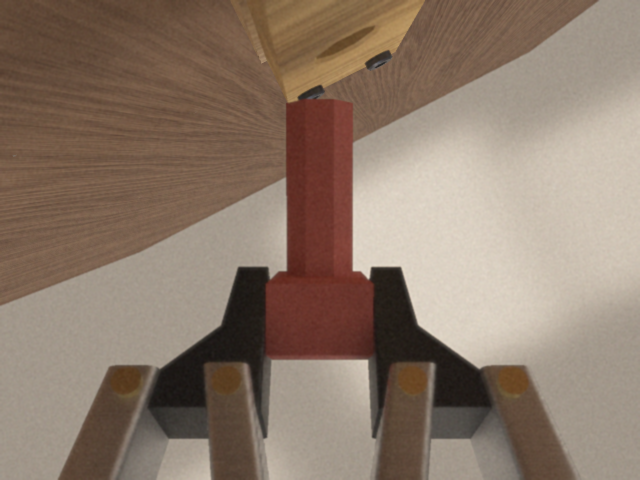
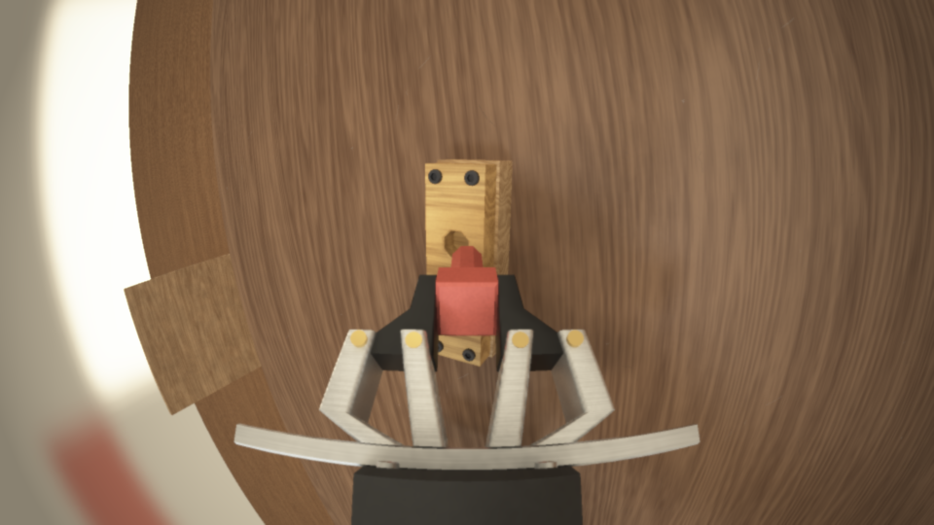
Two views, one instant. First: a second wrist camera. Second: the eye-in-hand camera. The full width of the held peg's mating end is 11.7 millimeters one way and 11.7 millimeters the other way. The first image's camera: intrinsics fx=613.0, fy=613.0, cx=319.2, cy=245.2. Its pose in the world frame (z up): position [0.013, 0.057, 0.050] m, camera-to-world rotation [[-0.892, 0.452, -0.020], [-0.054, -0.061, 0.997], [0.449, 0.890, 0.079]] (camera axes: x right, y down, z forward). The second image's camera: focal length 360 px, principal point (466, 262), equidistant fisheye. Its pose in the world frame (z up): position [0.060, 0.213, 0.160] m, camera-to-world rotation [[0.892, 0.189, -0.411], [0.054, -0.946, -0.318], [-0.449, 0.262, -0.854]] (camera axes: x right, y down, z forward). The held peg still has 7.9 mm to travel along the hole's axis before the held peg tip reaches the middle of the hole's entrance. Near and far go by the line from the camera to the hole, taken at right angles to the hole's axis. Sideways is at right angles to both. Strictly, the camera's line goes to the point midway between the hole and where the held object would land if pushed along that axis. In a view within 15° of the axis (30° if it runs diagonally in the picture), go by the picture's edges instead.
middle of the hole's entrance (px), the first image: (347, 44)
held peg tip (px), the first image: (319, 105)
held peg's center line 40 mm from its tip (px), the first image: (319, 328)
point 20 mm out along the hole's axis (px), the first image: (395, 143)
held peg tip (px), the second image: (467, 259)
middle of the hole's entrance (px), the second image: (455, 245)
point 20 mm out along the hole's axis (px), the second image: (430, 256)
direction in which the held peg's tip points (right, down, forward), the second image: [0.00, -0.35, 0.94]
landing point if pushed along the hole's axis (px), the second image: (475, 255)
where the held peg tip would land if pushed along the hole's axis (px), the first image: (299, 65)
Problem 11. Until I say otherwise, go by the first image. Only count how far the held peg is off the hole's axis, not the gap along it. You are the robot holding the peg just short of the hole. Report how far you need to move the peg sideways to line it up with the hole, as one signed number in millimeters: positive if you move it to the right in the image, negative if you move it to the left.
+9 mm
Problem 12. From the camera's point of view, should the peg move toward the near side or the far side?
Toward the far side.
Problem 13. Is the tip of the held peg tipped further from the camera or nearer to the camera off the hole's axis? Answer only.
further
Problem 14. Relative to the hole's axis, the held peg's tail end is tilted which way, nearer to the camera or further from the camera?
nearer
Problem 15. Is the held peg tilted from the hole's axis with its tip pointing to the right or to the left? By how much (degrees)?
right, 26°
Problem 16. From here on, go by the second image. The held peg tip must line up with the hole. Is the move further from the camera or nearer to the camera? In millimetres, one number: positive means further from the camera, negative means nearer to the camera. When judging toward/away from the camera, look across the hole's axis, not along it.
+7
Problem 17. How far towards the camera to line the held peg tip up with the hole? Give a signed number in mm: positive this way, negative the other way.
-7
